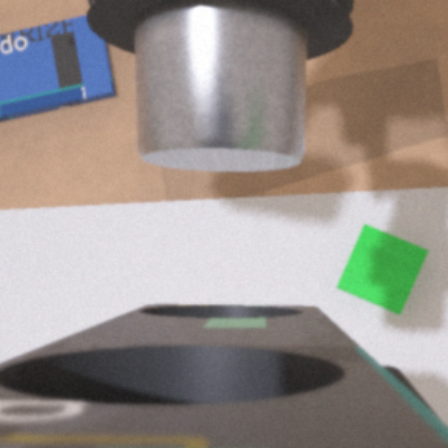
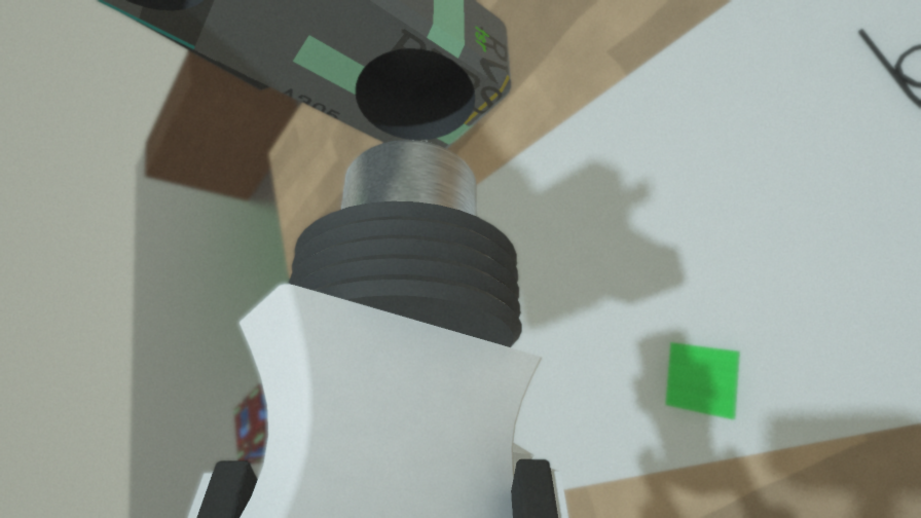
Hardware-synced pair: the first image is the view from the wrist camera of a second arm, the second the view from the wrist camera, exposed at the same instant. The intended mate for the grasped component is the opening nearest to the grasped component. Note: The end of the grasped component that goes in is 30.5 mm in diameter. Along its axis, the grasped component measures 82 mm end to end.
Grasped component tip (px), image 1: [221, 161]
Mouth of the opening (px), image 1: [221, 310]
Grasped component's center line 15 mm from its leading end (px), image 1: [221, 74]
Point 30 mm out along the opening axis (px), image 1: [221, 147]
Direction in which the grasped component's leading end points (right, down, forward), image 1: [-0.01, 0.99, 0.17]
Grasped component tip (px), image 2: [411, 182]
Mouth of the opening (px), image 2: [415, 98]
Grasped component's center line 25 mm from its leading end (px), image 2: [407, 277]
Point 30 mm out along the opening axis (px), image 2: [411, 191]
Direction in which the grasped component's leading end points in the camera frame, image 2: [-0.01, -0.87, 0.50]
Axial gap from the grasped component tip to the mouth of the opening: 0.0275 m
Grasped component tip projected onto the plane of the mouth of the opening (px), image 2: [415, 98]
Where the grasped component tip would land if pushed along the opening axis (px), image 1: [221, 310]
